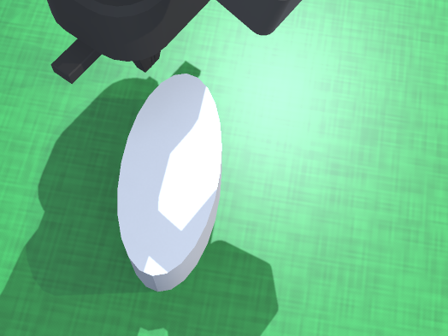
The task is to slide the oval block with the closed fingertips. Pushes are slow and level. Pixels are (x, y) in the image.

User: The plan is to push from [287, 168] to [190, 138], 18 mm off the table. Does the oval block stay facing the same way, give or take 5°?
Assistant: No
